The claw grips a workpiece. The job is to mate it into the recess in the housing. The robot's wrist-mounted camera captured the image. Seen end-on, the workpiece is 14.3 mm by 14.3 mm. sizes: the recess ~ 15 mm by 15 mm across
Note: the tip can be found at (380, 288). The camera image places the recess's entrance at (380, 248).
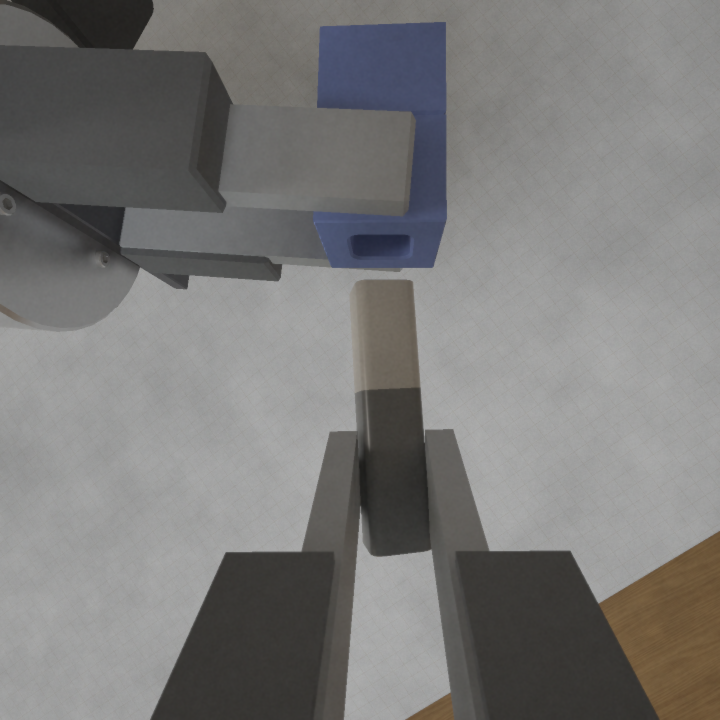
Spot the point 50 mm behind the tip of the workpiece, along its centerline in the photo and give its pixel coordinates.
(392, 492)

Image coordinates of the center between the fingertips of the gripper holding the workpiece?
(391, 463)

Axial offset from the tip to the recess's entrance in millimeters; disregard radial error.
10.5 mm

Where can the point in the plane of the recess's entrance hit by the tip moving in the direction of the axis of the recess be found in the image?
(380, 248)

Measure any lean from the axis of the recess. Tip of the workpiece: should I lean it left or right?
Right.

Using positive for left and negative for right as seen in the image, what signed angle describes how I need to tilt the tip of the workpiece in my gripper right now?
-4.3°

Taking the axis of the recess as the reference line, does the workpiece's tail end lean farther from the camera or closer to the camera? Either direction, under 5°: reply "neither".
neither

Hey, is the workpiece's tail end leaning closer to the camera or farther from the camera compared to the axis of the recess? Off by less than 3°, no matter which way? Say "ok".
ok

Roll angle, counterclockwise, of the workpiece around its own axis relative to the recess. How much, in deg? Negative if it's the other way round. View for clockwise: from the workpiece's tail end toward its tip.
-13.8

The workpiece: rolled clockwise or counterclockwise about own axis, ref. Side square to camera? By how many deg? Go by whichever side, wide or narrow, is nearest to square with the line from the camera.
clockwise, 13.5°

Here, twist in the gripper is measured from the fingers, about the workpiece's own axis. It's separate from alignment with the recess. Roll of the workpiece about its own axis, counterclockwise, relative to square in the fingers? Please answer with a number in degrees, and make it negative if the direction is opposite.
-13.8
